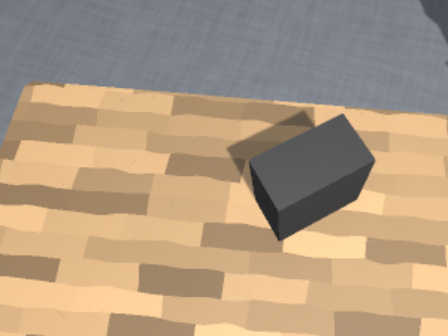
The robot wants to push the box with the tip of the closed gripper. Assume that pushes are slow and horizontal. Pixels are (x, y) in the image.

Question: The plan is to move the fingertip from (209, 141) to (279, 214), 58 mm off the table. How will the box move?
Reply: It slides, and turns counterclockwise by about 10° (seen from above).
